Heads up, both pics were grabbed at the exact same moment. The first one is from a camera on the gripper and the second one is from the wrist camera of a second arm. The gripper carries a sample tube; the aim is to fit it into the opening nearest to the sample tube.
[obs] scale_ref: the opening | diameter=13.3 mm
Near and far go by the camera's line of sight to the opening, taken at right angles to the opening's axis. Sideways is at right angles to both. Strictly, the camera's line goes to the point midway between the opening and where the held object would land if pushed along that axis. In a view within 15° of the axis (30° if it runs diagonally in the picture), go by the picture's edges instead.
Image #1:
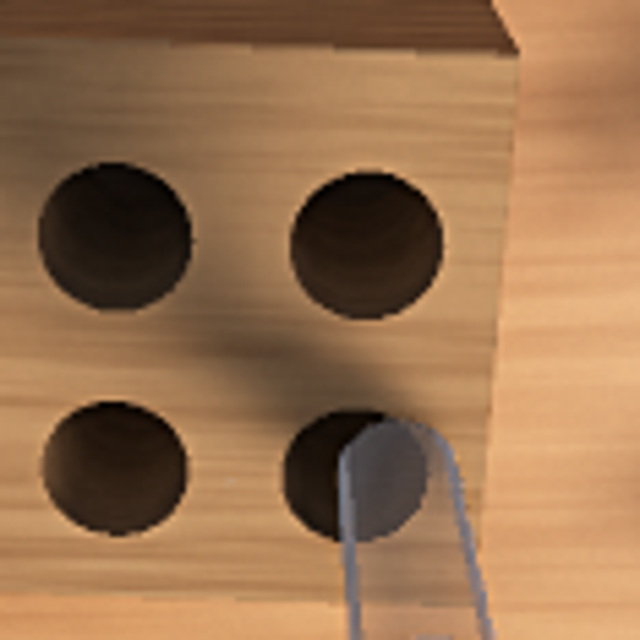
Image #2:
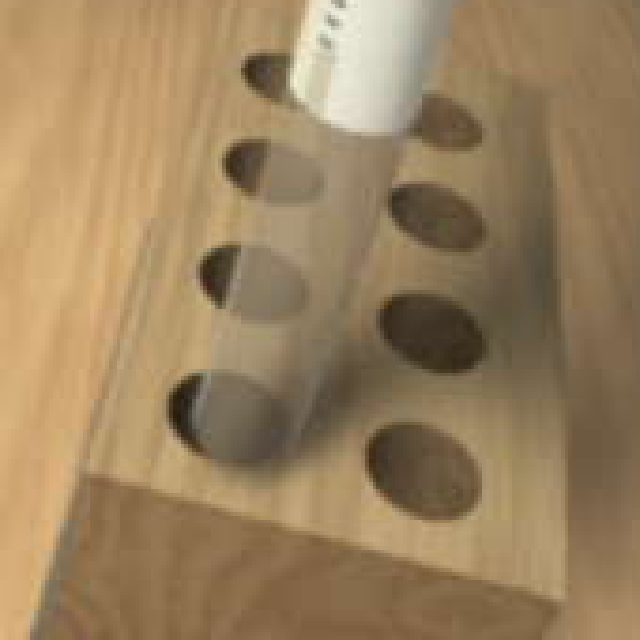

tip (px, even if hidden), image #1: (397, 472)
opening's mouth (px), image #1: (354, 476)
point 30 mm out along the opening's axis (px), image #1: (368, 628)
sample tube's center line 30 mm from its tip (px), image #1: (419, 624)
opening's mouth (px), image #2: (228, 416)
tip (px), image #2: (242, 432)
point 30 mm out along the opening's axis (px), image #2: (299, 195)
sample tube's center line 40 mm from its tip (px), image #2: (347, 115)
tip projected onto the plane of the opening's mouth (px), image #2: (237, 446)
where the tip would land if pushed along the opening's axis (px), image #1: (396, 463)
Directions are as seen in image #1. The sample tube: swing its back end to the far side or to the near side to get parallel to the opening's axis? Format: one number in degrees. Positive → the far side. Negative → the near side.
0
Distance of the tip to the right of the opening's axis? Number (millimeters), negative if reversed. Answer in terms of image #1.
3.9
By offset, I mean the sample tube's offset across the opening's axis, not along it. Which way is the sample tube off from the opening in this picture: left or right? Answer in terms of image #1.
right
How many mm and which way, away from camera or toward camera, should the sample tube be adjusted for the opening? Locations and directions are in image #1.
0.9 mm away from the camera.
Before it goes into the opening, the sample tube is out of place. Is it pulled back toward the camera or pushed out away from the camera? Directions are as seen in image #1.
Pulled back
